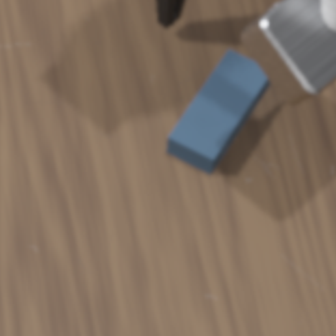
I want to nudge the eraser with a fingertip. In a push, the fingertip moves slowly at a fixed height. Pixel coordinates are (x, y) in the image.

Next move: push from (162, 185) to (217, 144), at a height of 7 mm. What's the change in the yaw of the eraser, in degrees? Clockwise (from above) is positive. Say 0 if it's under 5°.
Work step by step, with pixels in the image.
In the image, it goes mostly right.
The center of mass is at (219, 111).
The push's line passes below the center of mass.
Pushing right, below the center of mass, turns it counterclockwise.
Answer: -11
